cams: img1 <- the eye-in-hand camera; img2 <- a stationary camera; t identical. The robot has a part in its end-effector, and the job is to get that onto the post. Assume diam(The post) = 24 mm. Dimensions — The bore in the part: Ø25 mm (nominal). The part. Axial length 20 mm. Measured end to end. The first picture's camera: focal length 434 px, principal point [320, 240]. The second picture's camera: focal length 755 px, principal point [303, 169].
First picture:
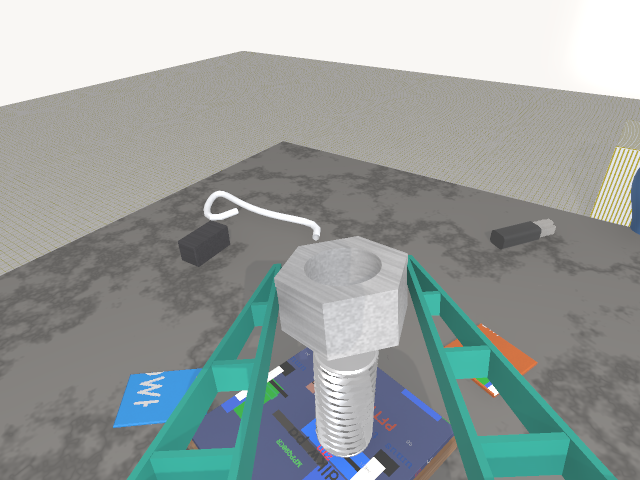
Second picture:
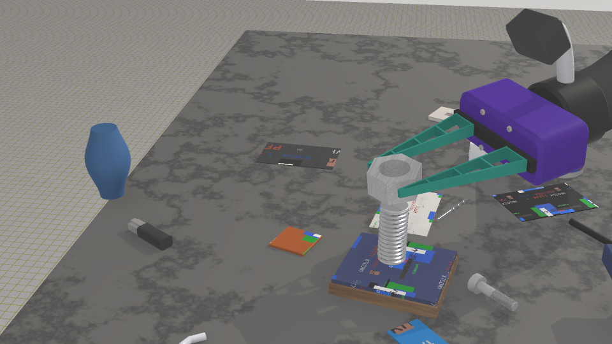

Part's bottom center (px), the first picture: [346, 317]
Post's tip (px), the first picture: [345, 347]
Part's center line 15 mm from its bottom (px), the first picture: [343, 279]
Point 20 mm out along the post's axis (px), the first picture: [346, 305]
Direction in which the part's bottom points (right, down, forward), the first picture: [0.08, 0.90, 0.43]
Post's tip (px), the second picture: [394, 204]
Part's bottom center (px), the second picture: [395, 189]
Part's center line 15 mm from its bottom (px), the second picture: [394, 173]
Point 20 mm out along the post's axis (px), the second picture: [395, 182]
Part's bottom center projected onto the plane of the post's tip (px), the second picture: [394, 204]
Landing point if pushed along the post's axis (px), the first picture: [345, 346]
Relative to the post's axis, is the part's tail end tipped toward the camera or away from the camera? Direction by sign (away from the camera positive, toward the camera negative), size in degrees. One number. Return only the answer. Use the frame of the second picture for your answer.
-7
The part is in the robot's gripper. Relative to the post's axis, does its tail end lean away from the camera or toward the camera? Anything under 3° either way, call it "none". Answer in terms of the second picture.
Toward
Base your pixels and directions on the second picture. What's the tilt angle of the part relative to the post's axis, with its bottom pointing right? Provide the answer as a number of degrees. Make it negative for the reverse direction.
+4
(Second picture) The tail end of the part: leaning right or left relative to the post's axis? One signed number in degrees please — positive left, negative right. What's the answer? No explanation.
+4
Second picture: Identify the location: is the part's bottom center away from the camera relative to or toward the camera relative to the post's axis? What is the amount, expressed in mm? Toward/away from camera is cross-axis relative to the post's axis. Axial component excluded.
0 mm
